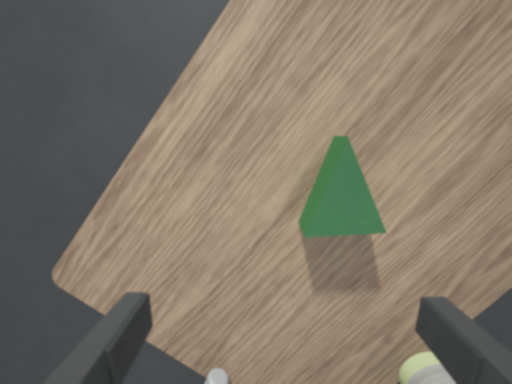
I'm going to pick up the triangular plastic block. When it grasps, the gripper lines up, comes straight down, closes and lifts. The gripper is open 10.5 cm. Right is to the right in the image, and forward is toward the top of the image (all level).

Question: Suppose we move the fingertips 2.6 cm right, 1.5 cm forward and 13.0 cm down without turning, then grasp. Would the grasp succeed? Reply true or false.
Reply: false

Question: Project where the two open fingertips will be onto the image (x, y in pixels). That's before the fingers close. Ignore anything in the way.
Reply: (240, 193) and (359, 194)

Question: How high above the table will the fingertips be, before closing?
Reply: 1.3 cm

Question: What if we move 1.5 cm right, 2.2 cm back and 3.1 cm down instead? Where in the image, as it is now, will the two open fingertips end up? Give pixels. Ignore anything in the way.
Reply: (206, 305) and (402, 308)

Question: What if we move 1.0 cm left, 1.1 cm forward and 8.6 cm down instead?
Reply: (187, 213) and (332, 215)

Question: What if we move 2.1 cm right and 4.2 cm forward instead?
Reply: (199, 210) and (496, 213)
